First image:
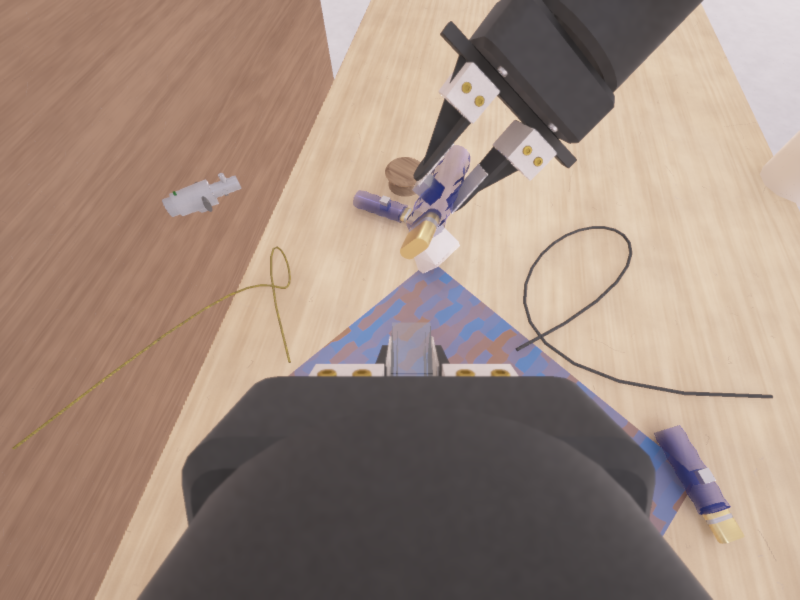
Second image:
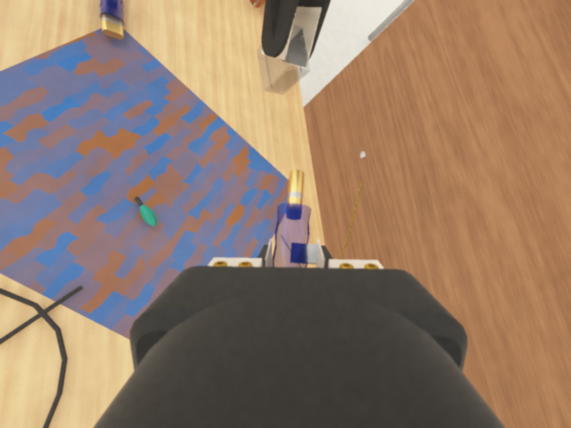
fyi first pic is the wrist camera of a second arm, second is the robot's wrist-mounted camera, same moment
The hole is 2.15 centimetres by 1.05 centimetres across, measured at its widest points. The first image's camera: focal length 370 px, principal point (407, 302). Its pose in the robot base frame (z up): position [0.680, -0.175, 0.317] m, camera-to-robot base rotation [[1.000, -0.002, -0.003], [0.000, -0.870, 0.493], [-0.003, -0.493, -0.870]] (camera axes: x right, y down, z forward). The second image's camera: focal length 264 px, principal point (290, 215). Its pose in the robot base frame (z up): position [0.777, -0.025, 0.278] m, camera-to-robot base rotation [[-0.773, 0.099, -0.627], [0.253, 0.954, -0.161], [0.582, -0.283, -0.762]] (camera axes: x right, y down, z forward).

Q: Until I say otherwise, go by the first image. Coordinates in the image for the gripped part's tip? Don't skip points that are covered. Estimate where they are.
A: (413, 249)
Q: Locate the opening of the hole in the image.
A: (411, 340)
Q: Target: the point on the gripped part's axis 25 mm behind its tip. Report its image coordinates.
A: (428, 215)
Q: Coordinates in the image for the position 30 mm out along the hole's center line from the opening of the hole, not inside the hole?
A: (410, 280)
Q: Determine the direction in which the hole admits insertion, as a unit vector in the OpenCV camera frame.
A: [0.00, 0.80, -0.60]
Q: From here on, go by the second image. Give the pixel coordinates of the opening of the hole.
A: (286, 81)
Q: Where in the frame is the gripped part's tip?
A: (296, 176)
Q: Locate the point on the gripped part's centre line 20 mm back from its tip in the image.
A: (293, 212)
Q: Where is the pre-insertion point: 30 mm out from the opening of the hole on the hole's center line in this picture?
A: (295, 134)
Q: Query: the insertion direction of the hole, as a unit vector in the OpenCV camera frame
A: [-0.18, -0.98, 0.06]
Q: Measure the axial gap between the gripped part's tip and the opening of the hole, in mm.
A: 52.6
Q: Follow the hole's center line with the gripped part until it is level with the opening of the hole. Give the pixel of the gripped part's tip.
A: (279, 84)
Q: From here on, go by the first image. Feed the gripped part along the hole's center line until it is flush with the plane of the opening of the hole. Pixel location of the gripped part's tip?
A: (414, 345)
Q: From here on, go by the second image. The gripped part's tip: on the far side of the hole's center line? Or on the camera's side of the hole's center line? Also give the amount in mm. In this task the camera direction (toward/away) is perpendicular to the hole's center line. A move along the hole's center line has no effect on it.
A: 1.7 mm to the far side
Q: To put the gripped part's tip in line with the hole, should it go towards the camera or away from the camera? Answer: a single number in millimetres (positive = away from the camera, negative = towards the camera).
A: -1.7
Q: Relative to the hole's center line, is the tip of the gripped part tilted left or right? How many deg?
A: 13° right
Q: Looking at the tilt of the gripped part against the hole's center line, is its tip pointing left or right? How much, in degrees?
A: 13° right
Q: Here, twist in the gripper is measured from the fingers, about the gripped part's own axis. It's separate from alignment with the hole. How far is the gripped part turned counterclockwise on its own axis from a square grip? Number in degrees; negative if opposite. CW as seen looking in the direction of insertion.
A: 0
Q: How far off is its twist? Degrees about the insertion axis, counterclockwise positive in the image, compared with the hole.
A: +38
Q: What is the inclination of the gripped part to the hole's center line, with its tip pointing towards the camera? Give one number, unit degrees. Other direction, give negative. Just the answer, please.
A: -14
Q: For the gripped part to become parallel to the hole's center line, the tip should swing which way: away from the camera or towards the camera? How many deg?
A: 14° towards
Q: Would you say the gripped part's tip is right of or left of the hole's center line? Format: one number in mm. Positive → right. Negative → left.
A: -3.7
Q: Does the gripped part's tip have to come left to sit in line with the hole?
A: No
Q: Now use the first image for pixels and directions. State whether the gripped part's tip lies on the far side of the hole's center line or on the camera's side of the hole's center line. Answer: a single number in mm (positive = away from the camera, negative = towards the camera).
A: 3.8
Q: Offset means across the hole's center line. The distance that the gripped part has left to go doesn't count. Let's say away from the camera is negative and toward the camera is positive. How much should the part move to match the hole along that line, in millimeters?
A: +3.8 mm
